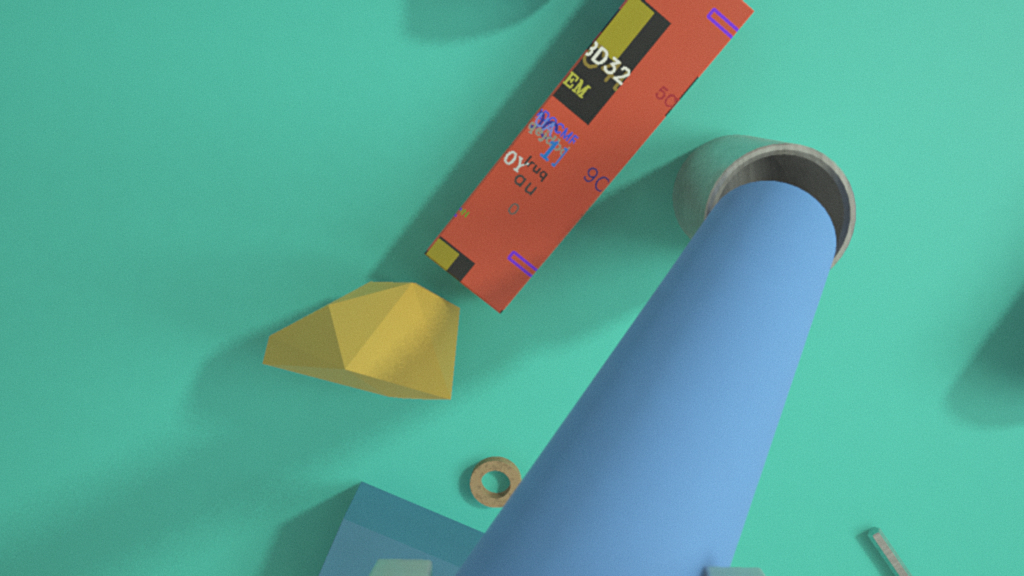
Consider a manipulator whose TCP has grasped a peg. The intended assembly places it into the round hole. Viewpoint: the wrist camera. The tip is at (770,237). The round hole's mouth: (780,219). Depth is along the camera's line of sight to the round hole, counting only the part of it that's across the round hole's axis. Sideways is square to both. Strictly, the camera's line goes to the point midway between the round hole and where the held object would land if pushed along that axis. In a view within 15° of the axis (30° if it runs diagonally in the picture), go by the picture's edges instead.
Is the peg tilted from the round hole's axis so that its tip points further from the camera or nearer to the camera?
further
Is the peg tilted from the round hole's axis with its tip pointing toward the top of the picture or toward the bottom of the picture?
up
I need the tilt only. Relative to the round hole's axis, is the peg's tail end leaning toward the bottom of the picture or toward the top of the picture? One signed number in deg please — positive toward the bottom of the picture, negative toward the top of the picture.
25
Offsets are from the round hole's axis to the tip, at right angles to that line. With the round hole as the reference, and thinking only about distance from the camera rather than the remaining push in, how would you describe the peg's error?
Closer to the camera than the target
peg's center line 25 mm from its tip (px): (747,282)
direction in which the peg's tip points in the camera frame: [0.45, -0.44, 0.77]
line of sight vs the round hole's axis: 18°
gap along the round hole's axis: 7.7 mm
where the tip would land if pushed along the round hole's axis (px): (761,232)
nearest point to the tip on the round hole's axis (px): (789,223)
